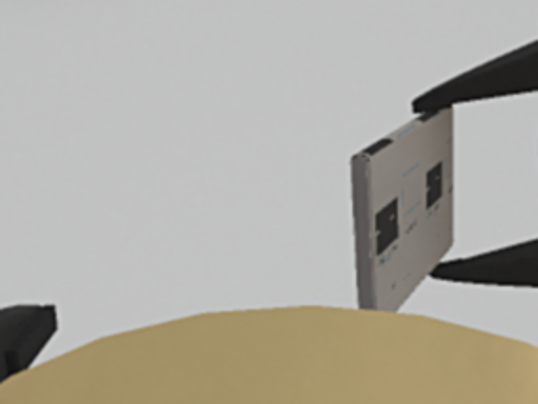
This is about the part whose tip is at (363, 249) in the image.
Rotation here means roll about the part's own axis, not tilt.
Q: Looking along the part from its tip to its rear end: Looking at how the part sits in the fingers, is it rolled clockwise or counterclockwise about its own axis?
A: Clockwise
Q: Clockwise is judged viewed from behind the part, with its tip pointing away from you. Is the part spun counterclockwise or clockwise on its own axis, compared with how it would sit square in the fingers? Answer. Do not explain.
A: Counterclockwise
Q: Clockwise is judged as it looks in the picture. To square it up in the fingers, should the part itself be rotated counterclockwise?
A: Yes
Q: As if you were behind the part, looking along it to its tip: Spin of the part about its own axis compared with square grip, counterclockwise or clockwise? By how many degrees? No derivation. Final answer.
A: 4° counterclockwise
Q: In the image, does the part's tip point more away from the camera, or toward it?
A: Toward
